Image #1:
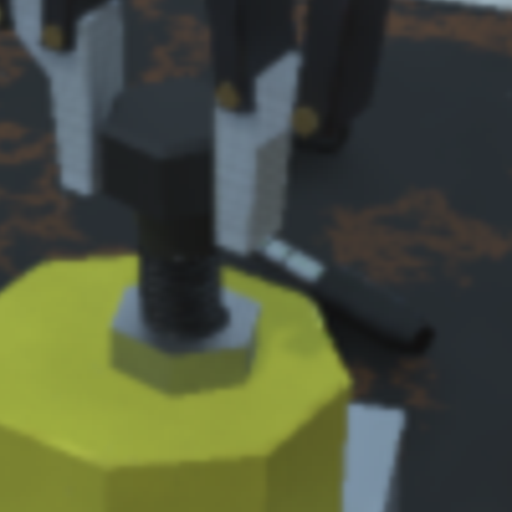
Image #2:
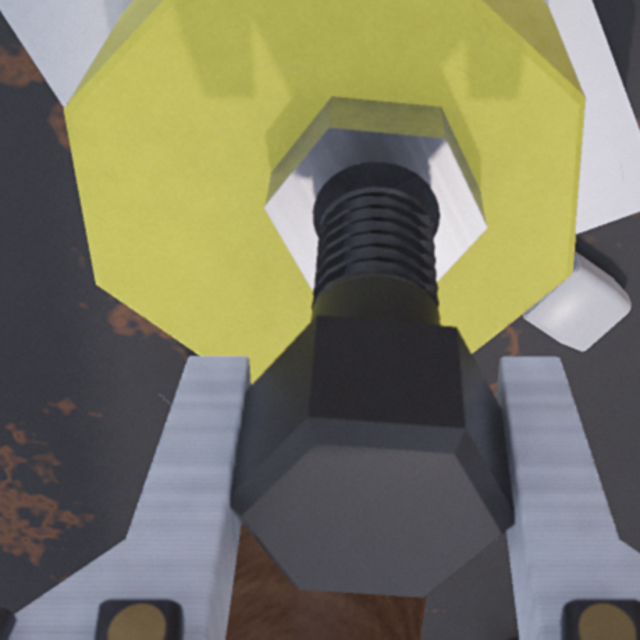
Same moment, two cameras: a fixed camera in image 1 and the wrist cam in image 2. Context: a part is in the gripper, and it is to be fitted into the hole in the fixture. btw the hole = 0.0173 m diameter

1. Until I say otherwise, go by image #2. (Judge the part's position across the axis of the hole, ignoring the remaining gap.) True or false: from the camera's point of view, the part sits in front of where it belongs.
False
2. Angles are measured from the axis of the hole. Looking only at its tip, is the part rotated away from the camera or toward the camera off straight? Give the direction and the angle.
Toward the camera, 4°
